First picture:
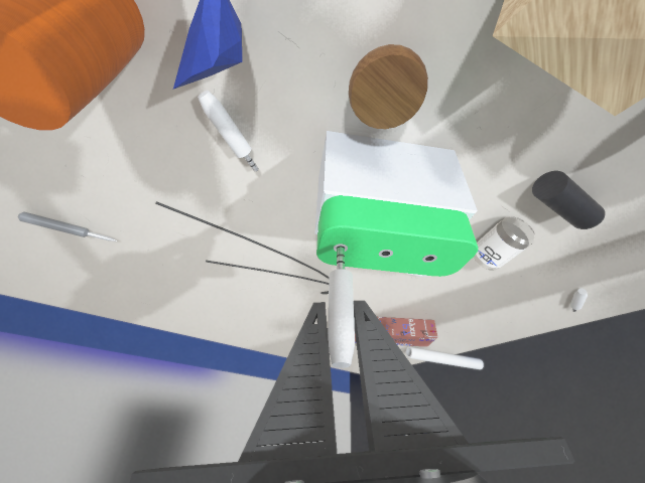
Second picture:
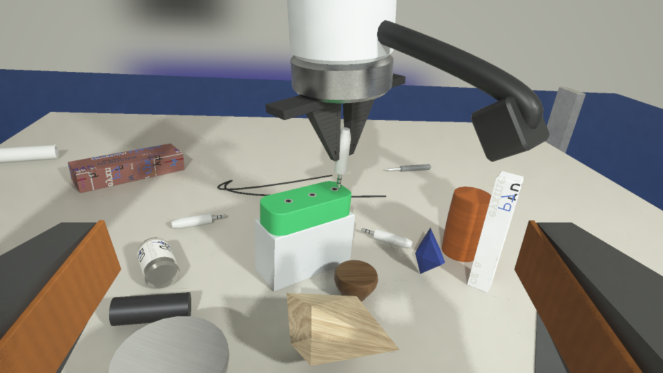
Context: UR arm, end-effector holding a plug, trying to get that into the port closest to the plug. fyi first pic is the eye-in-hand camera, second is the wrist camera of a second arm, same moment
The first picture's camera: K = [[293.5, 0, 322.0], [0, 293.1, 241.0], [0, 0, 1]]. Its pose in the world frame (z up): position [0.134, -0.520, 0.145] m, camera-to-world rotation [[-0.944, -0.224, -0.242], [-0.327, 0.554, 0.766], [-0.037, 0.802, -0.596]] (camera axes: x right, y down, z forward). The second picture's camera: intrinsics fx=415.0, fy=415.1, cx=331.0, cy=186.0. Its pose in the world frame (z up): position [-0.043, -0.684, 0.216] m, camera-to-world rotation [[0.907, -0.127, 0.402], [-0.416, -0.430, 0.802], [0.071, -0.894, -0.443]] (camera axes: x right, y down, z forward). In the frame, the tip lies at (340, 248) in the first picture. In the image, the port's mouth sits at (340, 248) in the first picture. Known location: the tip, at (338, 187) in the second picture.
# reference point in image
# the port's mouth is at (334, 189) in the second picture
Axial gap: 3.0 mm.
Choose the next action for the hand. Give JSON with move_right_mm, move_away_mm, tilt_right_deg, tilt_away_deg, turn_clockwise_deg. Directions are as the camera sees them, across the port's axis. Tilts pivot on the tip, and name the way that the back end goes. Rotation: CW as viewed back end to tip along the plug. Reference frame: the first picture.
{"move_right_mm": 0.0, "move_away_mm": 3.8, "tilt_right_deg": 0, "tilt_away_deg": 3, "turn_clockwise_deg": 0}
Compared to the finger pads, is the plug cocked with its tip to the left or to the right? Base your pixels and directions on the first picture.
Right
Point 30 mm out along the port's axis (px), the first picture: (340, 309)
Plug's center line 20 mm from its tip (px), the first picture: (340, 288)
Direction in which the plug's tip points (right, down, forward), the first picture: [0.03, -0.77, 0.63]
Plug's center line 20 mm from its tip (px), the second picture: (341, 164)
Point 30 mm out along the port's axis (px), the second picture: (337, 154)
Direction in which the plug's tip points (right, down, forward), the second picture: [-0.10, 0.87, 0.47]
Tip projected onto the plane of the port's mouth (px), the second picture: (338, 190)
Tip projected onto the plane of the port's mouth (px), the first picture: (340, 243)
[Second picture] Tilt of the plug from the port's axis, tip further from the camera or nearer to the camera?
Further
